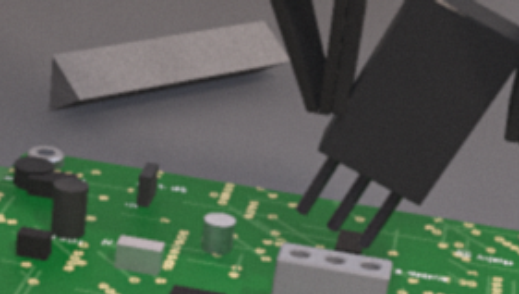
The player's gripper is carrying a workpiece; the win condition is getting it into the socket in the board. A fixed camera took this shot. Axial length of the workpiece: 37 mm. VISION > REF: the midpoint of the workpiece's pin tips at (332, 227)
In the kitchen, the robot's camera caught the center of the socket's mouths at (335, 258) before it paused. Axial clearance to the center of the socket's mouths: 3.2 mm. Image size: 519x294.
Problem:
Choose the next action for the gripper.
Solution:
Tilt the workpiece's upper end 21° left and 8° away from the camera, pivoting on its tip. Shift the workpiece 1.1 mm right and 3.4 mm towards the camera. Then guide it straight in.

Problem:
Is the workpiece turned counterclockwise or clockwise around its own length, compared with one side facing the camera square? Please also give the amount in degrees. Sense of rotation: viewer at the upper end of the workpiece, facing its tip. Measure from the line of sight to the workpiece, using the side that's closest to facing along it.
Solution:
counterclockwise, 8°

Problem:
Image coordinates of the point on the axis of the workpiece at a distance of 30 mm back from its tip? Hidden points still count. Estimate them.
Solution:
(444, 56)

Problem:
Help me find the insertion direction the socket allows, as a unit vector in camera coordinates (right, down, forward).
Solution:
[-0.07, 0.84, 0.54]

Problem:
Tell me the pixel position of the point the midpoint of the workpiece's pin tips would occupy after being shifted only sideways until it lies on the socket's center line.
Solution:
(338, 238)

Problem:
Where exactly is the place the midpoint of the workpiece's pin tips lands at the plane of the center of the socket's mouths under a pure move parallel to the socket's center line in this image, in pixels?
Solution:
(329, 248)
